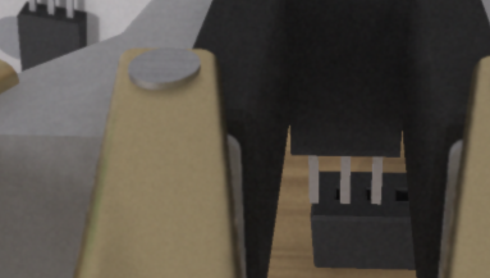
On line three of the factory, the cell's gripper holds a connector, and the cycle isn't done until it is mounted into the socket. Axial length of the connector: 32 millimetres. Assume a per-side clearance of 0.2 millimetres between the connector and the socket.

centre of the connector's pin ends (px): [345, 199]
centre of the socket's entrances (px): [372, 193]
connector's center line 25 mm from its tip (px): [347, 13]
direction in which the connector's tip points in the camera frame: [-0.02, 0.86, 0.50]
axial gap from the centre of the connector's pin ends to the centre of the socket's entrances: 1.5 mm
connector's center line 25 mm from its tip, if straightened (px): [339, 27]
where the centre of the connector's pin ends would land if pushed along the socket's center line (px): [345, 208]
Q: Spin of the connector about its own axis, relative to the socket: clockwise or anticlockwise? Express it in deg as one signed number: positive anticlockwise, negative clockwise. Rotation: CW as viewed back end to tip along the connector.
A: 2
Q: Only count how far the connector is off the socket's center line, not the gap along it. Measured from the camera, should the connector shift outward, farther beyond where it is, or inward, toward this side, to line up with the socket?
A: Outward
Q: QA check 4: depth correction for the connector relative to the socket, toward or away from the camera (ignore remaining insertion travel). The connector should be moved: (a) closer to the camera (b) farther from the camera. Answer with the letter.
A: b
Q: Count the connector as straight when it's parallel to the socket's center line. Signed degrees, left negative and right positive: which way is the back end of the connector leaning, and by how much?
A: +2°
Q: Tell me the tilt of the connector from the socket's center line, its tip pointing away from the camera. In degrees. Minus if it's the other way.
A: -5
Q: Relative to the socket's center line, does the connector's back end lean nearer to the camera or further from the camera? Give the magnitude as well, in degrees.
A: further, 5°
